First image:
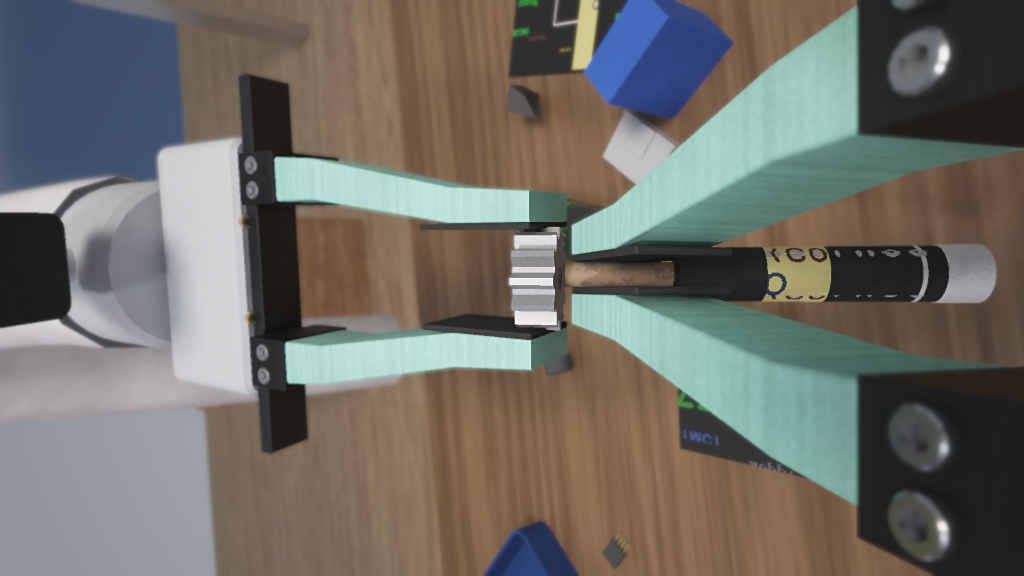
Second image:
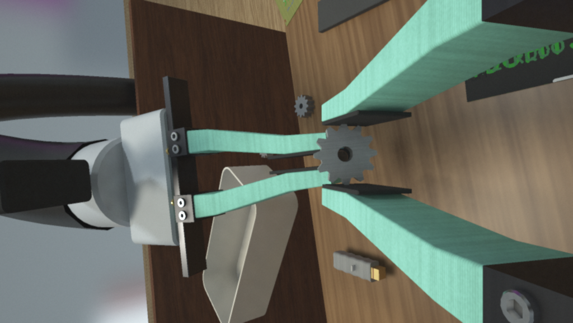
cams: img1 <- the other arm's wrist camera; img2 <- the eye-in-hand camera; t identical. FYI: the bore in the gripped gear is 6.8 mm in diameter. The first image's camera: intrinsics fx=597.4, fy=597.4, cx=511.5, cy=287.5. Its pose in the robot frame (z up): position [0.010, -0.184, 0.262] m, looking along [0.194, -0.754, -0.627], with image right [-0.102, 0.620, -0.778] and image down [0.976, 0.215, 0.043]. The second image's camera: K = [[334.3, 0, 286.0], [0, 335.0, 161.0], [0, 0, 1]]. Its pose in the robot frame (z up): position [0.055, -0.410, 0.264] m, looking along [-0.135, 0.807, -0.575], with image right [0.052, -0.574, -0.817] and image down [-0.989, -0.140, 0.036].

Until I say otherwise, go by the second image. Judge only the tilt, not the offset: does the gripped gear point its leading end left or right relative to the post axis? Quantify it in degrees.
left, 3.6 degrees
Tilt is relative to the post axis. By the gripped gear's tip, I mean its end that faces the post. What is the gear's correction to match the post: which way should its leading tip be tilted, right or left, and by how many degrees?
Right, 3.6 degrees
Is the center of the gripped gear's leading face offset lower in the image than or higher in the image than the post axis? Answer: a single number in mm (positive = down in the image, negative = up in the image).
-1.1
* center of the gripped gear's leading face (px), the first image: (560, 278)
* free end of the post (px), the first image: (563, 274)
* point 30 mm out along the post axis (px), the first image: (453, 275)
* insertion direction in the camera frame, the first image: [0.99, 0.00, -0.15]
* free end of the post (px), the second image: (341, 157)
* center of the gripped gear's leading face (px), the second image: (342, 154)
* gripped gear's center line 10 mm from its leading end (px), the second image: (345, 154)
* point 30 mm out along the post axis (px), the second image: (343, 155)
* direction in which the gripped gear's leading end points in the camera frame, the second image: [0.07, 0.00, 1.00]
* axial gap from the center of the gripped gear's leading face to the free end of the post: 1.0 mm
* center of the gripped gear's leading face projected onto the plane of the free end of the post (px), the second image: (342, 154)
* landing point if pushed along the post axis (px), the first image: (564, 278)
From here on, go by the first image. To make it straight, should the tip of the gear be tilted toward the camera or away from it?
The tip should be tilted 3.6° away from the camera.
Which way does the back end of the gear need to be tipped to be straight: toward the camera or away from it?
The back end needs to be tipped toward the camera.
